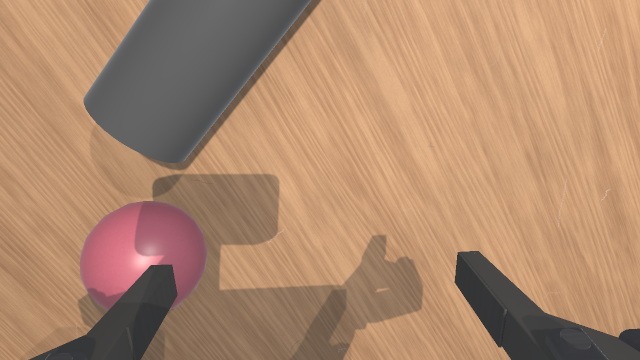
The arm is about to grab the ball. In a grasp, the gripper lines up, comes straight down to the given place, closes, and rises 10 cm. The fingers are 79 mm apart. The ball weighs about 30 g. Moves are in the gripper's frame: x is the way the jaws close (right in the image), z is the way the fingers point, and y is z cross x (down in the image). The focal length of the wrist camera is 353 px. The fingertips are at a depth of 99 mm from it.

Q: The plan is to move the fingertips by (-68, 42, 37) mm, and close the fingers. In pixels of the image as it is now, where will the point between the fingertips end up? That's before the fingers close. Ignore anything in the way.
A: (154, 319)

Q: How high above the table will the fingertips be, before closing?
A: 28 mm

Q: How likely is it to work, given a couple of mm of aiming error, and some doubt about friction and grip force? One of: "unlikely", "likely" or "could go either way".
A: unlikely

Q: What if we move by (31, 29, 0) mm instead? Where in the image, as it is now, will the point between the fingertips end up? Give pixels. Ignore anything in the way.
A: (420, 352)

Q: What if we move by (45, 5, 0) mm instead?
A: (472, 282)
